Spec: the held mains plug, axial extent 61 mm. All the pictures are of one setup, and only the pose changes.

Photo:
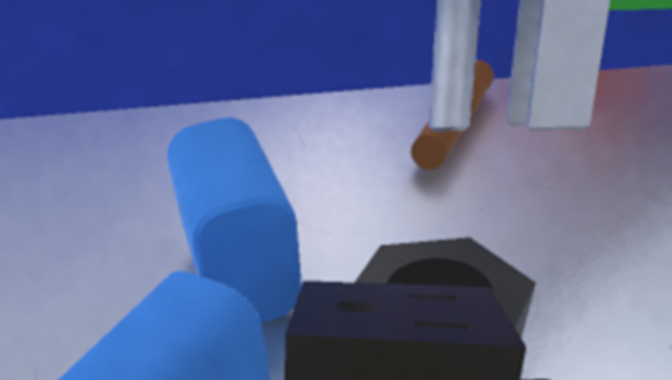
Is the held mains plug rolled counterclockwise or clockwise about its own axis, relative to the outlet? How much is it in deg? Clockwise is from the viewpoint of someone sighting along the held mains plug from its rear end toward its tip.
1 deg clockwise

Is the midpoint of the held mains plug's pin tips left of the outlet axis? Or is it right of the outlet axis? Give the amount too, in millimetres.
10 mm right
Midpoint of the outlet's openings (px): (398, 308)

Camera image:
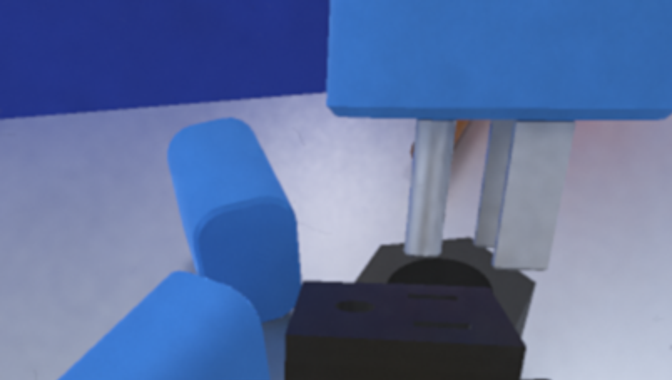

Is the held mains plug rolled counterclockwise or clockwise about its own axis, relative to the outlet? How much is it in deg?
2 deg counterclockwise

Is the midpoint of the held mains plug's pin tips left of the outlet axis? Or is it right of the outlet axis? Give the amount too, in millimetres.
8 mm right

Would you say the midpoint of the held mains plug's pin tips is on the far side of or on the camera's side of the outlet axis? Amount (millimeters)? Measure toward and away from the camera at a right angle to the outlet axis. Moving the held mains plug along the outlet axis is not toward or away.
3 mm to the far side
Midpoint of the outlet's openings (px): (398, 308)

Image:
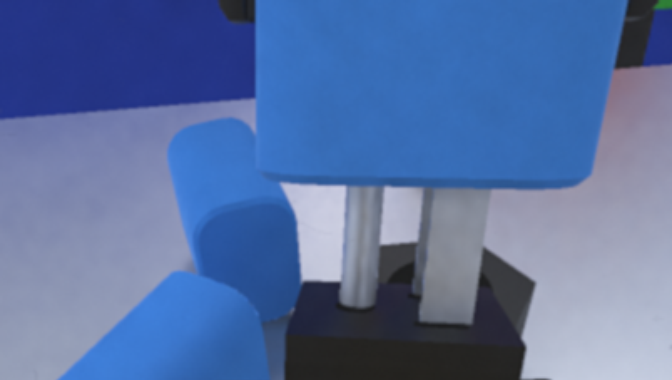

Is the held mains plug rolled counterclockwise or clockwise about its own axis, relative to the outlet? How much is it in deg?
0 deg

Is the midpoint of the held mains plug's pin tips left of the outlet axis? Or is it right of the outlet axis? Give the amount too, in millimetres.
0 mm
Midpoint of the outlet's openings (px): (398, 308)

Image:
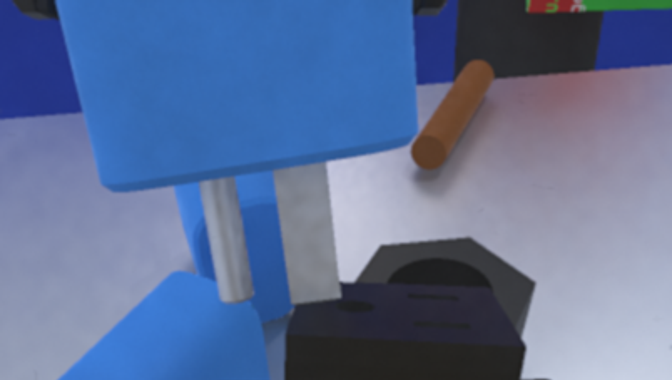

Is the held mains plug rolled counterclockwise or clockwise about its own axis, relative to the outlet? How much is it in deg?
4 deg counterclockwise

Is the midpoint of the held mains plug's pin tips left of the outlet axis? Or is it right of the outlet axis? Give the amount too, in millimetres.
16 mm left
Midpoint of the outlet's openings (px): (398, 308)

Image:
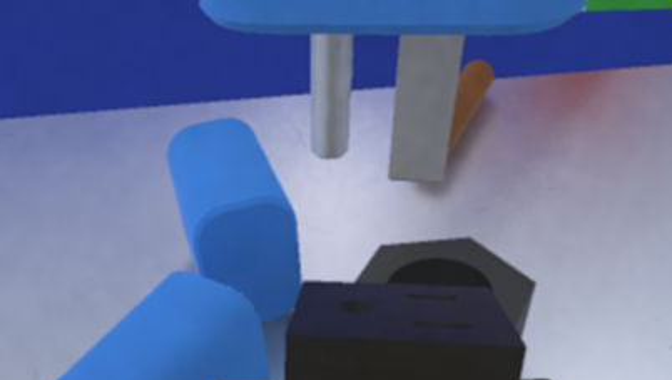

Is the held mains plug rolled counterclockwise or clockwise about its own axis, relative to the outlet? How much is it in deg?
4 deg clockwise

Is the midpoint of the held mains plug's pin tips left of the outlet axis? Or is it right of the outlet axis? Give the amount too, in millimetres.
5 mm left

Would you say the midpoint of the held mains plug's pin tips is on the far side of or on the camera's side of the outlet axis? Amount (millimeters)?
1 mm to the far side
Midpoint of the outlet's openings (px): (398, 308)

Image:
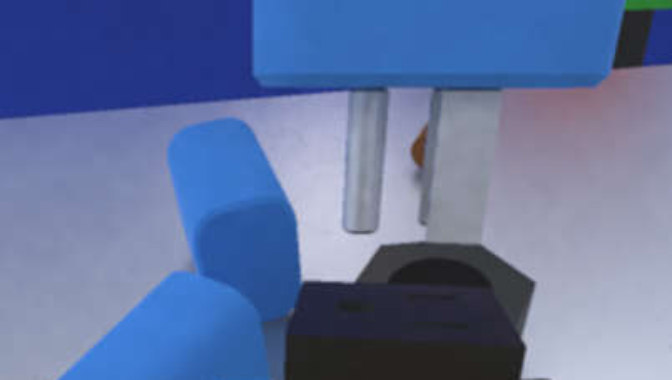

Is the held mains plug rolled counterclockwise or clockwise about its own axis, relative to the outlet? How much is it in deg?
0 deg

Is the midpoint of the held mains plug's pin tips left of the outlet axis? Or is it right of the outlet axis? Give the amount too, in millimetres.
0 mm

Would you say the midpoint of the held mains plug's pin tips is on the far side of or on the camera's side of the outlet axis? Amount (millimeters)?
0 mm
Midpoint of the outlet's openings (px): (398, 308)

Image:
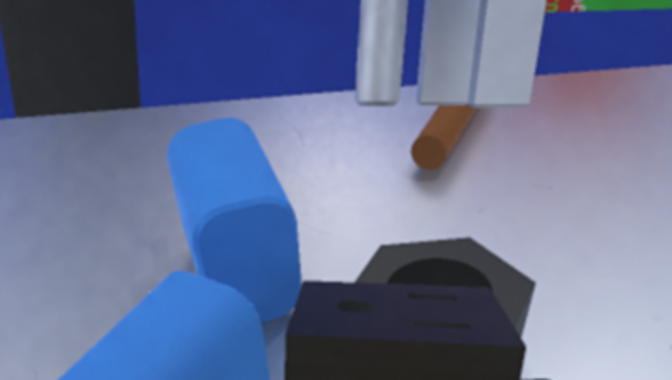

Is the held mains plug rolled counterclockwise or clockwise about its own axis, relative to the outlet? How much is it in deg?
21 deg counterclockwise

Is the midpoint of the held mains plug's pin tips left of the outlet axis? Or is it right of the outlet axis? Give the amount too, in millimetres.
1 mm right

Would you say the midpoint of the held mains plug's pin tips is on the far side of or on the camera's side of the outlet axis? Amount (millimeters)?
5 mm to the camera's side
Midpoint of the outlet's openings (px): (398, 308)

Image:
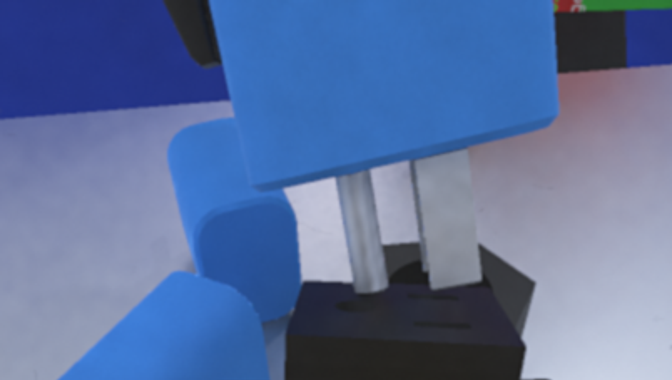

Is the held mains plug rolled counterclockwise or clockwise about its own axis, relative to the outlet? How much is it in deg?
0 deg

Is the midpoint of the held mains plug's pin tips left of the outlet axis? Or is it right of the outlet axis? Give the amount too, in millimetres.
2 mm right

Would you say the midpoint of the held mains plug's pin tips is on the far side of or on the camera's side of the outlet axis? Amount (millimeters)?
6 mm to the far side
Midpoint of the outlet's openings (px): (398, 308)
